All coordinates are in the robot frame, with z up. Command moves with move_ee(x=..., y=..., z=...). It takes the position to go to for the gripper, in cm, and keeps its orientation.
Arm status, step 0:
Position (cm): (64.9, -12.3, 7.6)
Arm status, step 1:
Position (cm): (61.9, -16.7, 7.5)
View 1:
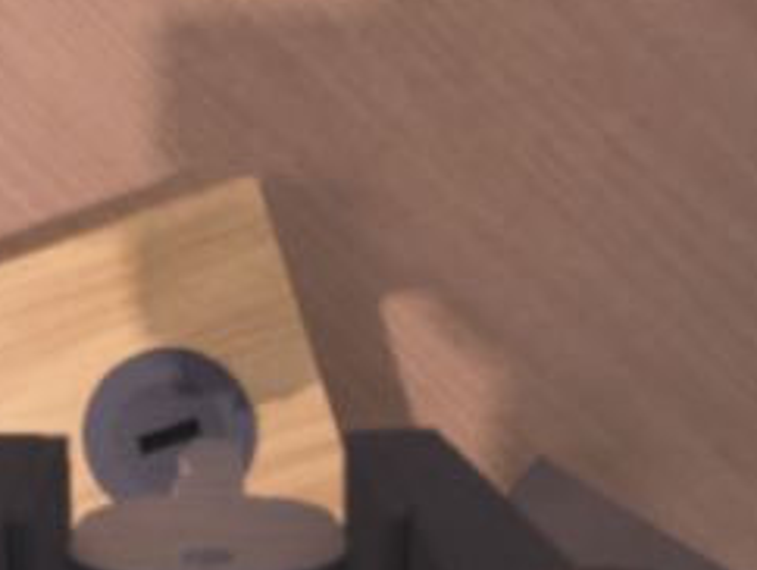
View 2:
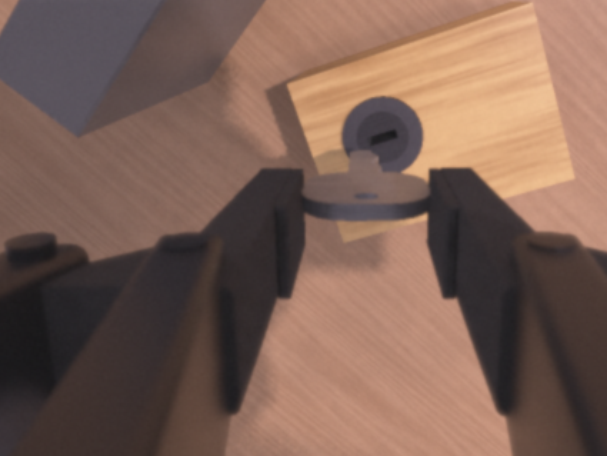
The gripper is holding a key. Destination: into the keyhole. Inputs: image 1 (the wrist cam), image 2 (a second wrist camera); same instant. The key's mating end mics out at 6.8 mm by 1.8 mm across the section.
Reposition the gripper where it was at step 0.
move_ee(x=64.9, y=-12.3, z=7.6)

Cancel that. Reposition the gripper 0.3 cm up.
move_ee(x=61.9, y=-16.7, z=7.8)
